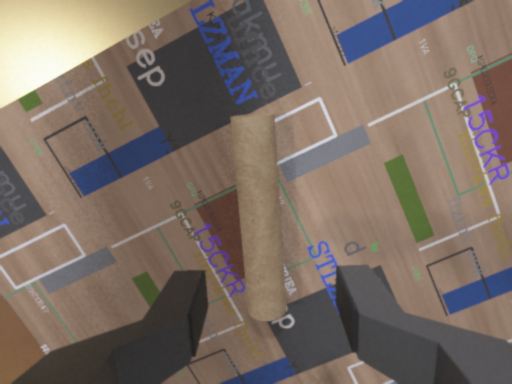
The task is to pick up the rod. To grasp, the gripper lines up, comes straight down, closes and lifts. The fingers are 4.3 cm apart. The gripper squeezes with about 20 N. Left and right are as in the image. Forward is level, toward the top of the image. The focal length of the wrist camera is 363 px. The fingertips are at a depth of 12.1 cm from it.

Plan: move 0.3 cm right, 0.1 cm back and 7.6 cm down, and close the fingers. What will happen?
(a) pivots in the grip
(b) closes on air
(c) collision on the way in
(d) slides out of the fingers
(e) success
e

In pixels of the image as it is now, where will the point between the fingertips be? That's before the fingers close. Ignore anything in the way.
[273, 215]

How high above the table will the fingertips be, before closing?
1.1 cm

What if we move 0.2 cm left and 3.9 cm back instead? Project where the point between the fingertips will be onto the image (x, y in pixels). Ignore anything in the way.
[263, 383]

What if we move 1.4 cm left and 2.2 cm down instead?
[233, 257]

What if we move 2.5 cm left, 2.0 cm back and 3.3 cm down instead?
[212, 288]

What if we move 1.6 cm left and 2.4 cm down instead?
[230, 255]

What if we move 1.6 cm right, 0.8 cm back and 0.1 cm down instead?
[317, 307]

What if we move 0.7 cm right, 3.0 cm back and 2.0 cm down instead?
[286, 326]

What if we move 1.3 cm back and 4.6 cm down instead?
[268, 262]
